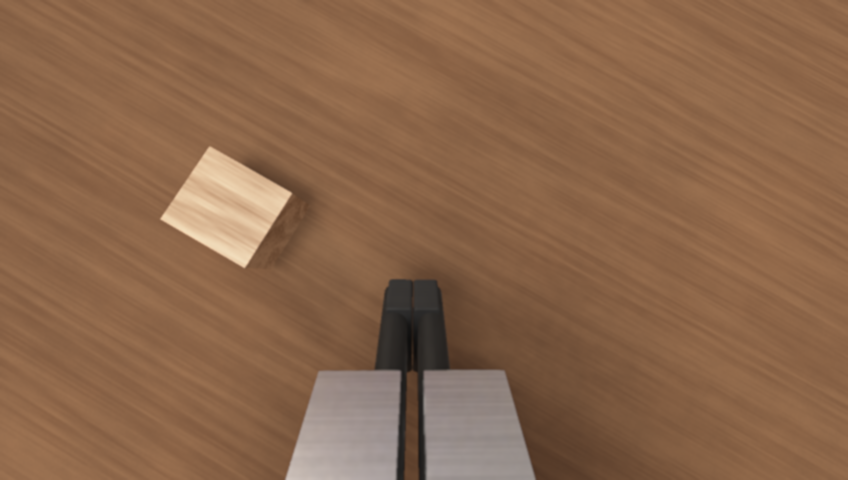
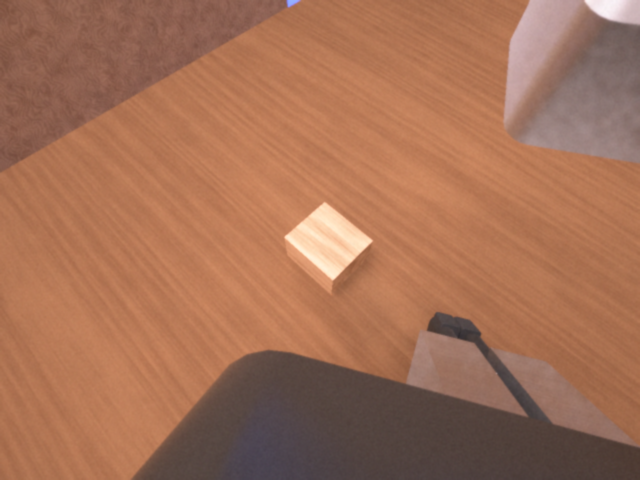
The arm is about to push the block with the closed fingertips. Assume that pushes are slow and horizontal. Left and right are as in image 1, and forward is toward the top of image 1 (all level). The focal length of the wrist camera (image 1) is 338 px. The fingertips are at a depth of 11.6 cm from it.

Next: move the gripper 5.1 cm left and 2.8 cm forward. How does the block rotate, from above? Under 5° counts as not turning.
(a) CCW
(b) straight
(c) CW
b
